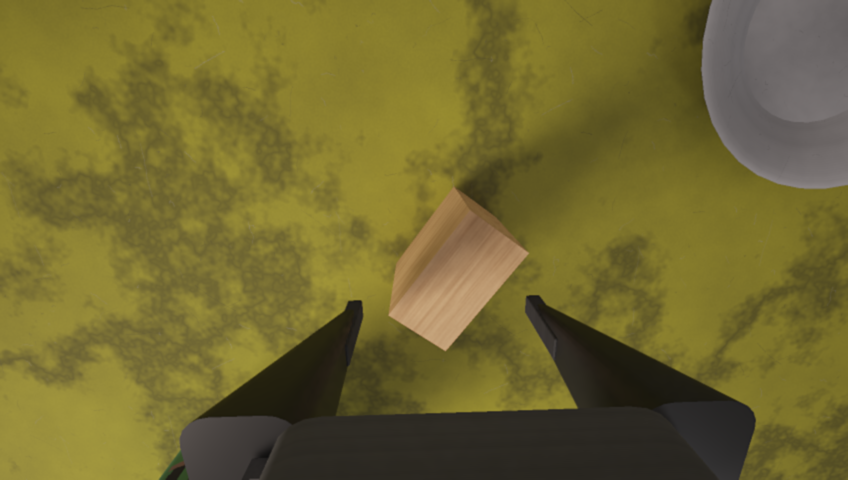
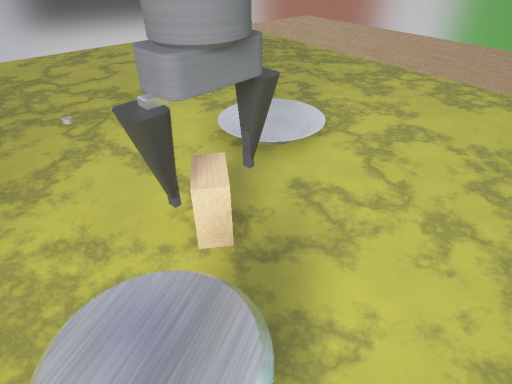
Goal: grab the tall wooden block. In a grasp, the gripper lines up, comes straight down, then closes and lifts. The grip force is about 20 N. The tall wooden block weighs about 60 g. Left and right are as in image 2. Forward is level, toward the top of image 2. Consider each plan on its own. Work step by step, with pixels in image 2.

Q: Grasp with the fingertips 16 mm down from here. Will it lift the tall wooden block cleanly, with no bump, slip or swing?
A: Open fingertips: [181, 219] and [246, 182]
Their height above the table: 39 mm
Way in: clear.
The fingers overlap it by 22 mm from their tips.
Width at the pads: 39 mm
Once gripped, the pads press on it about 10° from head-on.
Weight: about 60 g
Center of mass: [212, 199], 16 mm horizontally from the middle of where it's gripped
The pads can hold that.
Answer: Yes.

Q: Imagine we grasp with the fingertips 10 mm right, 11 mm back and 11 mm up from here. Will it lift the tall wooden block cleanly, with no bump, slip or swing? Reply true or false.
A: Open fingertips: [188, 198] and [258, 162]
Their height above the table: 66 mm
Way in: clear.
Between the pads: nothing. They close 5 mm short of it.
Answer: false

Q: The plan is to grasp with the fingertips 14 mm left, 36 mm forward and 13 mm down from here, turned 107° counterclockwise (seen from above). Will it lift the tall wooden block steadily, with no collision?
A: Open fingertips: [173, 165] and [237, 183]
Their height above the table: 42 mm
Way in: clear.
The fingers overlap it by 19 mm from their tips.
They only catch its edge, so the first finger pushes it aside.
Answer: No

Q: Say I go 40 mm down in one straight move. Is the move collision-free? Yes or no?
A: Path of the gripper's tip: [214, 183] to [218, 221]
Height above the table: 55 mm to 16 mm
Nothing is in the way.
Answer: Yes

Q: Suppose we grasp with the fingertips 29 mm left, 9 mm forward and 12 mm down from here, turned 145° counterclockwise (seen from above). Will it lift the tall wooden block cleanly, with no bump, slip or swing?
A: Open fingertips: [140, 194] and [224, 185]
Their height above the table: 43 mm
Way in: a finger hits the tall wooden block at [223, 165].
Answer: No

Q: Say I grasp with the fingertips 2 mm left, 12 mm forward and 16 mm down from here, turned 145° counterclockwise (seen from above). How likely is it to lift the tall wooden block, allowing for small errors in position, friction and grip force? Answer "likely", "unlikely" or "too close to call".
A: Open fingertips: [173, 196] and [255, 187]
Their height above the table: 39 mm
Way in: clear.
The fingers overlap it by 22 mm from their tips.
Width at the pads: 29 mm
Once gripped, the pads press on it head-on.
Weight: about 60 g
Center of mass: [212, 199], 2 mm horizontally from the middle of where it's gripped
The pads can hold that.
Answer: likely

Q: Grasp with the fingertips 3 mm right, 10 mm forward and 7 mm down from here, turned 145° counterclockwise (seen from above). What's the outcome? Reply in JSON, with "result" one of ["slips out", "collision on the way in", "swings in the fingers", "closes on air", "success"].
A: Open fingertips: [178, 188] and [261, 178]
Their height above the table: 49 mm
Way in: clear.
The fingers overlap it by 12 mm from their tips.
Width at the pads: 30 mm
Once gripped, the pads press on it head-on.
Weight: about 60 g
Center of mass: [212, 199], 4 mm horizontally from the middle of where it's gripped
The pads can hold that.
Answer: {"result": "success"}

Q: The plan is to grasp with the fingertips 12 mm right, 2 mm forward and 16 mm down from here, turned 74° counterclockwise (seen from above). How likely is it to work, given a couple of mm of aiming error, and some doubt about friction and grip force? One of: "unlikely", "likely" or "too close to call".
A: Open fingertips: [214, 178] and [251, 221]
Their height above the table: 39 mm
Way in: a finger hits the tall wooden block at [207, 158].
Answer: unlikely
